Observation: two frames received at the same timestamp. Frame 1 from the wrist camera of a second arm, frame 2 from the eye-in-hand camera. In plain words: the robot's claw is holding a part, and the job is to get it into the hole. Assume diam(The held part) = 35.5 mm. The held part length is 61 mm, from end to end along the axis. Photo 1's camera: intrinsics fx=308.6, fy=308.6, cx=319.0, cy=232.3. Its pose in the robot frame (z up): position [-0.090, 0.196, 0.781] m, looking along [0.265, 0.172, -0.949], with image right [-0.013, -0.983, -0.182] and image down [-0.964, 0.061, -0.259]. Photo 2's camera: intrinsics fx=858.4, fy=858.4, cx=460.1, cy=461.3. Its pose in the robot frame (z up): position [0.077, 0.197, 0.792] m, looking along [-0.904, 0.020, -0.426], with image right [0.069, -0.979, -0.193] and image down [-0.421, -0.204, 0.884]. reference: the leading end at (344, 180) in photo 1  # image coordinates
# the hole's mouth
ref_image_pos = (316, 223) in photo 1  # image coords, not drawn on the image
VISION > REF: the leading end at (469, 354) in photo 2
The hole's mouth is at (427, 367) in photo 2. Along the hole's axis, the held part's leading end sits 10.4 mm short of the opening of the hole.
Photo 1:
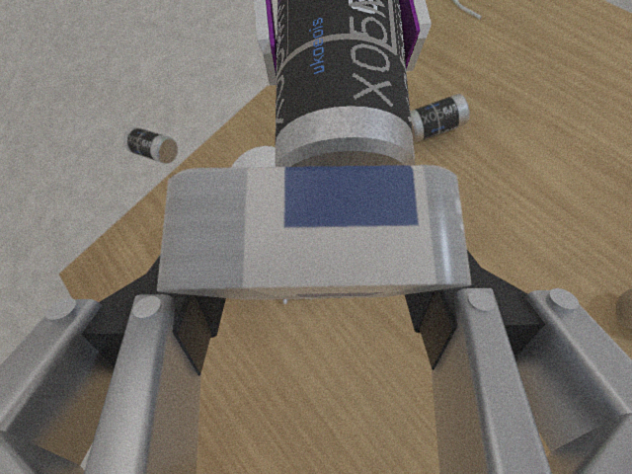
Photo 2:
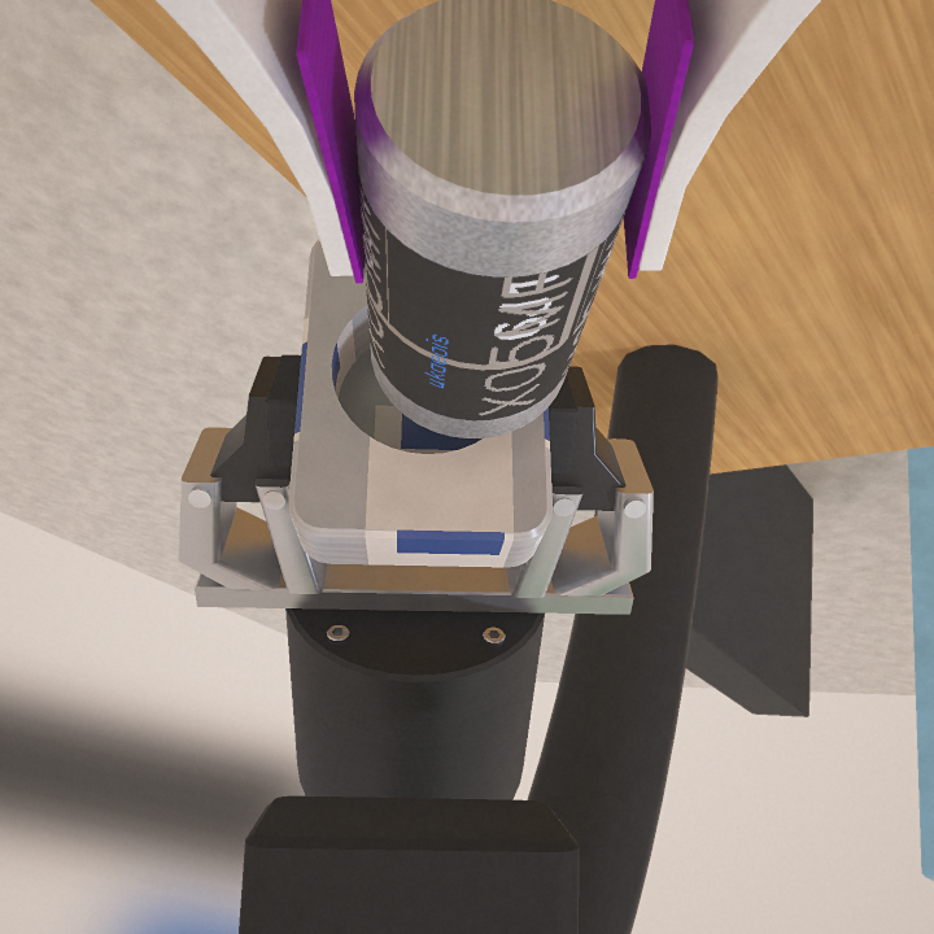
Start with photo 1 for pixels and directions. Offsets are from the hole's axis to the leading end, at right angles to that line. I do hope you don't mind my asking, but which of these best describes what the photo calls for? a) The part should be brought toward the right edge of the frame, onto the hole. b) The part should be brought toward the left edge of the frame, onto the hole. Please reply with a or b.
b
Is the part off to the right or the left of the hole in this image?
The right
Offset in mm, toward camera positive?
2.5 mm
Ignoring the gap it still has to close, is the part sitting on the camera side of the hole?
Yes
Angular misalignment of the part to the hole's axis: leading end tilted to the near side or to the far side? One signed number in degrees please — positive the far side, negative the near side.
0
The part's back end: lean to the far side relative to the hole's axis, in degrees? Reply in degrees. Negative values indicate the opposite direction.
0
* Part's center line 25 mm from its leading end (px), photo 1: (340, 96)
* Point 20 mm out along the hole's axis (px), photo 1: (315, 152)
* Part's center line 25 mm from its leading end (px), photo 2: (480, 272)
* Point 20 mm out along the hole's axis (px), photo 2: (430, 309)
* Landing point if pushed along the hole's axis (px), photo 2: (465, 381)
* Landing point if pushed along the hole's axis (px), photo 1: (345, 219)
